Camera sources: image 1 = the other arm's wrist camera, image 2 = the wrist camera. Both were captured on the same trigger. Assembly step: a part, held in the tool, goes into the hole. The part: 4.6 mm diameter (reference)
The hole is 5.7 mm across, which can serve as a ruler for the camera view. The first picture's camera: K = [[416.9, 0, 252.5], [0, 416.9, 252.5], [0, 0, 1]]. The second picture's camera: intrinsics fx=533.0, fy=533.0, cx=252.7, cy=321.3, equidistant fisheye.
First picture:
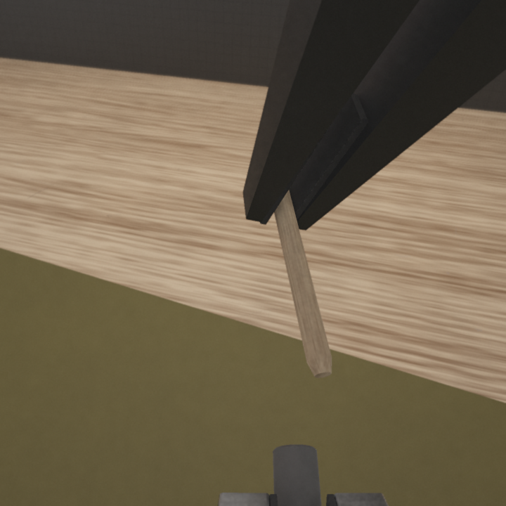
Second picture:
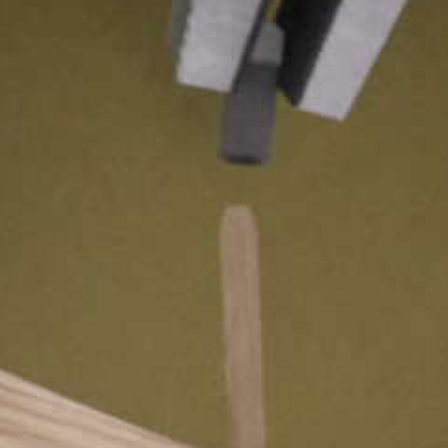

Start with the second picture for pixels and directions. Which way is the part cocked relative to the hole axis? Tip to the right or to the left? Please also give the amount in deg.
left, 9°
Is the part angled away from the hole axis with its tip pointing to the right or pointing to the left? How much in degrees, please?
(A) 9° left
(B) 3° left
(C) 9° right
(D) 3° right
A
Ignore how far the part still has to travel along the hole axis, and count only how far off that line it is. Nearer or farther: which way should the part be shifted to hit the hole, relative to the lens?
Farther
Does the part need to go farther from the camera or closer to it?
Farther from the camera, by 13.5 mm.
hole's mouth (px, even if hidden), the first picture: (294, 449)
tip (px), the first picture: (322, 375)
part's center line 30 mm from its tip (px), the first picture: (291, 240)
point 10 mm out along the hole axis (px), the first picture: (291, 396)
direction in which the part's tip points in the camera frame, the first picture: [0.14, 0.82, -0.56]
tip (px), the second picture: (237, 207)
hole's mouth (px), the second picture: (243, 160)
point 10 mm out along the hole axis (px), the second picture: (236, 222)
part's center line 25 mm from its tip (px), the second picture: (245, 399)
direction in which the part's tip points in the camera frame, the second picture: [-0.04, -1.00, -0.07]
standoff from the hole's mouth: 0.0096 m
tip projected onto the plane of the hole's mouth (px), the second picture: (245, 136)
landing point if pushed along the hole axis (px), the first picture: (328, 431)
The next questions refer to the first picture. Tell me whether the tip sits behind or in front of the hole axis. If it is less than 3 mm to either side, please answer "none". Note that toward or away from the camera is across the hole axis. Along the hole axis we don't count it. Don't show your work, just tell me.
in front
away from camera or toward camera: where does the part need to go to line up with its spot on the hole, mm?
away from camera, 12.0 mm
